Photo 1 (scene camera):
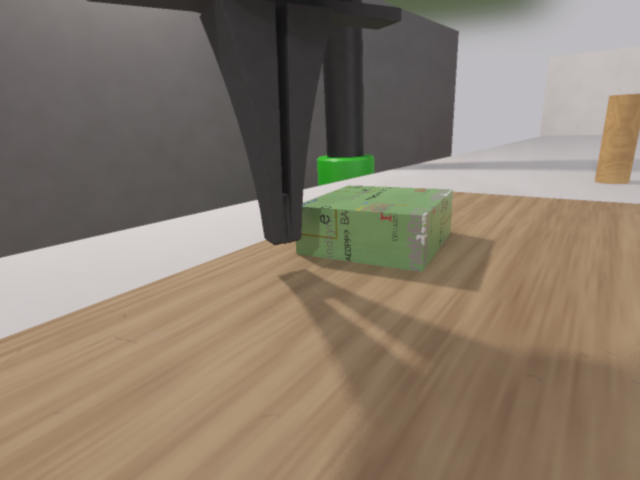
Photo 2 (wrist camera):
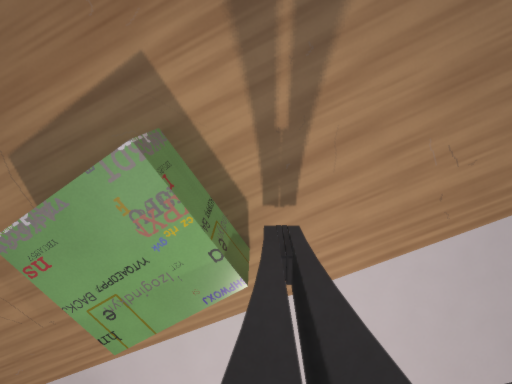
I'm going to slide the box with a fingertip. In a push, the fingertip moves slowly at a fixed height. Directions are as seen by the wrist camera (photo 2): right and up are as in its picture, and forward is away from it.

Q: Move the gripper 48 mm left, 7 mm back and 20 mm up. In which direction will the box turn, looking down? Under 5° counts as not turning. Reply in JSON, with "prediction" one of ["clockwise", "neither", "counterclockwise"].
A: {"prediction": "counterclockwise"}
